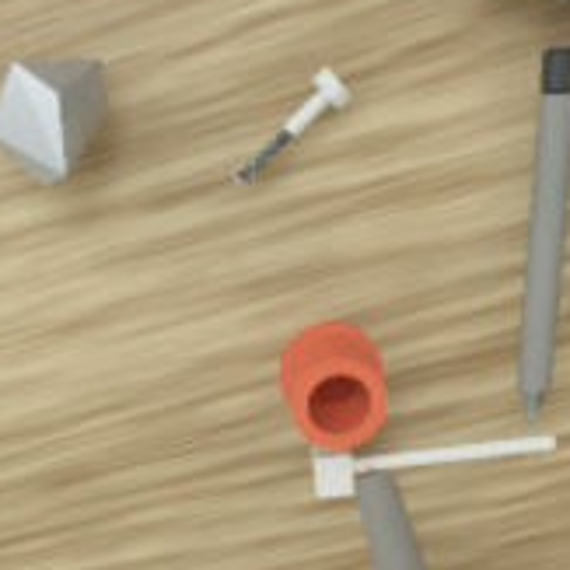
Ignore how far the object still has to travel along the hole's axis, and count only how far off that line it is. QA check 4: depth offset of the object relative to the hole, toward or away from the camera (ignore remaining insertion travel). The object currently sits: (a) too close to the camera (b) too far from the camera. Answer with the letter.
b

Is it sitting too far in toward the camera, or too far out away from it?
Too far out away from it

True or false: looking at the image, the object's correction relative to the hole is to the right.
False

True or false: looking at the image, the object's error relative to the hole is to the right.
True
